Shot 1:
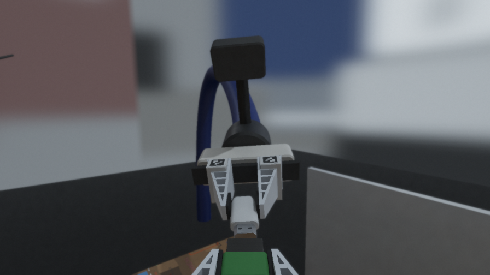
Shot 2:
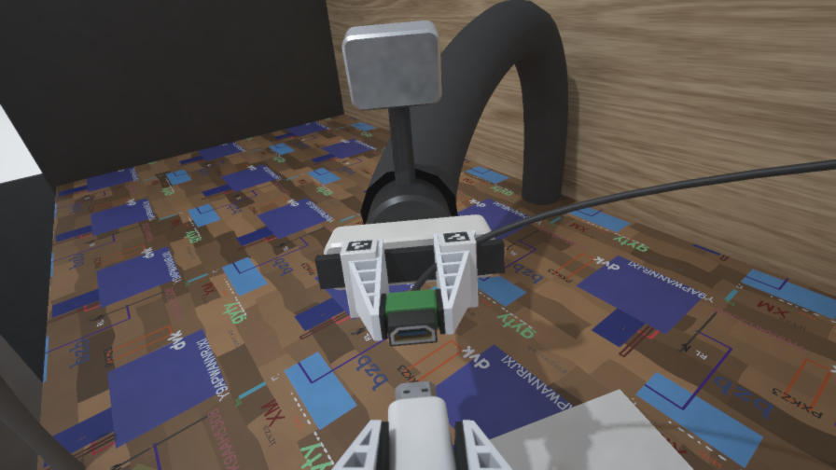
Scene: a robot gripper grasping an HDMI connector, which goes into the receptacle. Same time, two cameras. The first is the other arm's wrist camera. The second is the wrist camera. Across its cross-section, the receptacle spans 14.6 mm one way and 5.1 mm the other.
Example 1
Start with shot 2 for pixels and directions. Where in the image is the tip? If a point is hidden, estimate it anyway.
[415, 386]
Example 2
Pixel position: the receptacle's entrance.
[412, 334]
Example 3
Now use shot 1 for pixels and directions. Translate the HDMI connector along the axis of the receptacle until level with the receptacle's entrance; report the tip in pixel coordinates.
[245, 258]
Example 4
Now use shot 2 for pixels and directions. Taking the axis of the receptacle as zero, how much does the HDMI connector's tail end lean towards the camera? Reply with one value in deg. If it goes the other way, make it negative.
-2
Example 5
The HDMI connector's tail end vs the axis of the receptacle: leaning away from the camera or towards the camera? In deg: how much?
away, 2°
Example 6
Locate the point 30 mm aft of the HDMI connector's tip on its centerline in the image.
[422, 465]
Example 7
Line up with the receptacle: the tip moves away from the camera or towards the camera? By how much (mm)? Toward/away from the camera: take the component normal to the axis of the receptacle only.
towards, 9.3 mm
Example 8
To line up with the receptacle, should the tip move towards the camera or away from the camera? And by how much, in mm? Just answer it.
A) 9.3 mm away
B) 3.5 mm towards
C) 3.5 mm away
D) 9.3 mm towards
D
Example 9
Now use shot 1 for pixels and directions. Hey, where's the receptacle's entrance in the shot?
[244, 245]
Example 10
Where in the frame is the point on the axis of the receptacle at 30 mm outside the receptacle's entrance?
[244, 210]
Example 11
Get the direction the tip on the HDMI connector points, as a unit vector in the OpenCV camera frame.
[0.04, 0.28, -0.96]
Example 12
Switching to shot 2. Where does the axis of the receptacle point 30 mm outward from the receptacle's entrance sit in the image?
[414, 391]
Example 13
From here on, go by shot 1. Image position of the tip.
[245, 235]
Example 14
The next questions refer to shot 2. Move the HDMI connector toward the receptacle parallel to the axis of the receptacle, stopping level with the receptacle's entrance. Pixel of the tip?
[414, 354]
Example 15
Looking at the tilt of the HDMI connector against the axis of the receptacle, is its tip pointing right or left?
left
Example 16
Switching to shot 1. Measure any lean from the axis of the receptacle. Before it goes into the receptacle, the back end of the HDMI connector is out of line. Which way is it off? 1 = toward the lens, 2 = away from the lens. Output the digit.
2
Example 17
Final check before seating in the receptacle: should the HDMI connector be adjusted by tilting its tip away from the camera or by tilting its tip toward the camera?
It should be adjusted by tilting its tip 2° away from the camera.
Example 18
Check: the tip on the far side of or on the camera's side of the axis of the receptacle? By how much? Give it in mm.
far side, 9.3 mm
